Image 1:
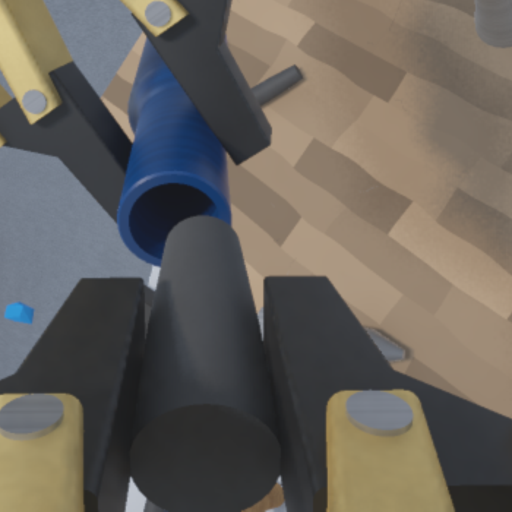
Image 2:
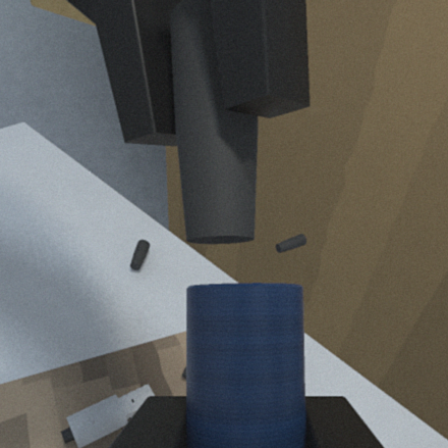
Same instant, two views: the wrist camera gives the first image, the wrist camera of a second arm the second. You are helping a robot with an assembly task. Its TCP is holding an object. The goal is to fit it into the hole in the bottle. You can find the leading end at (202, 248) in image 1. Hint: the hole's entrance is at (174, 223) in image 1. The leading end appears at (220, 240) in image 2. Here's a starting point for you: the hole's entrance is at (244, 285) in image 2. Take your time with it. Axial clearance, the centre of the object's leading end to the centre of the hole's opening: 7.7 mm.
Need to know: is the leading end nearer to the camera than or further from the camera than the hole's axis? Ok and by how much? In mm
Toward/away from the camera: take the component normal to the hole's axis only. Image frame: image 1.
0.6 mm nearer
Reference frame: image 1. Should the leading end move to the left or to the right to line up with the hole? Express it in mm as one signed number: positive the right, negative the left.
-4.5
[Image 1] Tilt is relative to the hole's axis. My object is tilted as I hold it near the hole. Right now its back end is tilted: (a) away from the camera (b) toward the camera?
b
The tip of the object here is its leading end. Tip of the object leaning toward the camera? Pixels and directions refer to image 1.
No
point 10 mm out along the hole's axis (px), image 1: (171, 260)
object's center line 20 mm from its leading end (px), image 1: (204, 341)
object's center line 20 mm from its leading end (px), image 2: (216, 120)
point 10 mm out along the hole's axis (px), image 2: (244, 223)
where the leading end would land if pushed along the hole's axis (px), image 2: (220, 286)
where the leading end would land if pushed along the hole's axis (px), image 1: (202, 220)
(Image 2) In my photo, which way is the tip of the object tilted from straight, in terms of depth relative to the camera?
Away from the camera
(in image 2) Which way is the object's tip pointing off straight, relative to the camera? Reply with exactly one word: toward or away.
away
